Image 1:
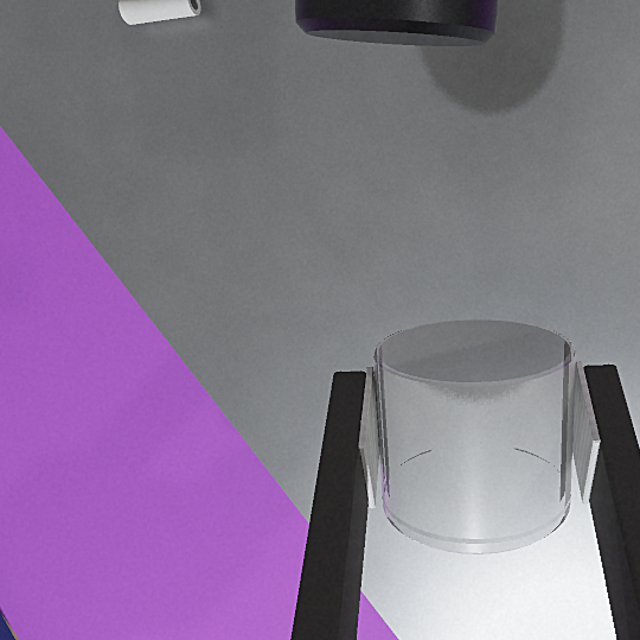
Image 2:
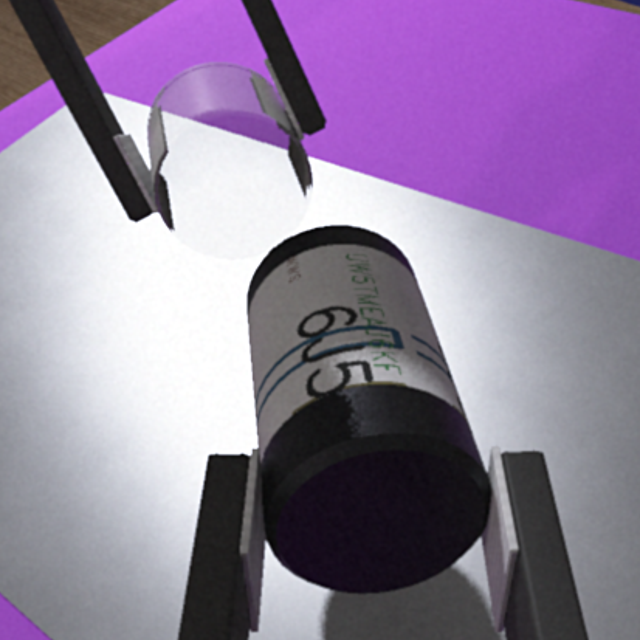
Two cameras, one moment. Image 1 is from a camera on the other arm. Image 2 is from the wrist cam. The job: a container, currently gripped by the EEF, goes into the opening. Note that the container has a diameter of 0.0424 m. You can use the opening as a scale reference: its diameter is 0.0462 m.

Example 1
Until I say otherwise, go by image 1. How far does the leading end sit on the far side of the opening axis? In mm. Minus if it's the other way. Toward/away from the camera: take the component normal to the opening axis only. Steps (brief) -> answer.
Image 1: leading end at (396, 39), opening at (473, 347)
Image 2: leading end at (331, 297), opening at (235, 190)
Let g be the gap along the axis, d the offset away from image 1's camera, and s the offset to the right in image 1
s ≈ -15.4 mm
In image 1 it looks 66.3 mm out along the axis: 0.95 g + 0.32 d + 0.02 s = 66.3
In image 2 it looks 30.5 mm out along the axis: 0.45 g + 0.87 d + 0.2 s = 30.5
Solving: g = 69.2 mm, d = 2.8 mm
So: +2.8
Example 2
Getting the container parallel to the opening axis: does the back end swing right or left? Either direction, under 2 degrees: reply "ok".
left
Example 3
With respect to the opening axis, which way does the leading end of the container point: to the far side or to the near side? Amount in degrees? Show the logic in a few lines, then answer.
If it were straight, the container would be seen about 96° from end-on
It's seen about 94° from end-on
Its back end leans 96 - 94 = 2° to the near side, so its leading end points to the far side
So: far side, 2 degrees
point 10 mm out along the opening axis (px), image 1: (472, 307)
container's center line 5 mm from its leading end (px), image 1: (396, 13)
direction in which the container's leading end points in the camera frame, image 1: [-0.05, 0.94, 0.34]
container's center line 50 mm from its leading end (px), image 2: (360, 431)
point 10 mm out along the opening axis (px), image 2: (239, 205)
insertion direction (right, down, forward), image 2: [-0.21, -0.64, 0.74]
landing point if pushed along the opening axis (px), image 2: (283, 174)
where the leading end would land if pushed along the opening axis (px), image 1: (410, 345)
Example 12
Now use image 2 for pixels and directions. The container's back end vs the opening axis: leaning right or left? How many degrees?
left, 5 degrees
